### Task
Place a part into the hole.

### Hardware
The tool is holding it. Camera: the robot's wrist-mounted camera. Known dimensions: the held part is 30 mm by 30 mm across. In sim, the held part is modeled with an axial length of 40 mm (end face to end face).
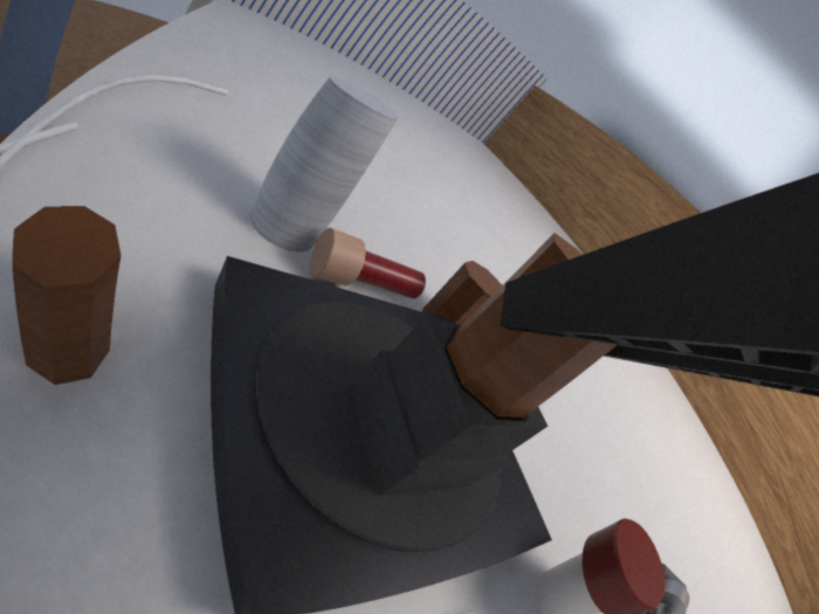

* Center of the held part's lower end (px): (490, 372)
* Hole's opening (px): (490, 373)
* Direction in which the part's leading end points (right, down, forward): [-0.60, 0.63, 0.50]
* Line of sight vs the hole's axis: 62 degrees

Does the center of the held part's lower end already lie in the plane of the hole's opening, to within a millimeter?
Yes
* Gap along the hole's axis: 0.2 mm
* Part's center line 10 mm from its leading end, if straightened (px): (514, 351)
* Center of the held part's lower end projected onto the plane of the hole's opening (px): (489, 372)

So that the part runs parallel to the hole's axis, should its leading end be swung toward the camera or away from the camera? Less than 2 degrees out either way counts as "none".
none

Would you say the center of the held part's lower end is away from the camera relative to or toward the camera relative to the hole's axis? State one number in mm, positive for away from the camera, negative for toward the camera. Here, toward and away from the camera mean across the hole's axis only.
-0.1

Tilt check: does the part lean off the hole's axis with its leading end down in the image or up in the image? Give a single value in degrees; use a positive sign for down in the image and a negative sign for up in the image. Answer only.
0
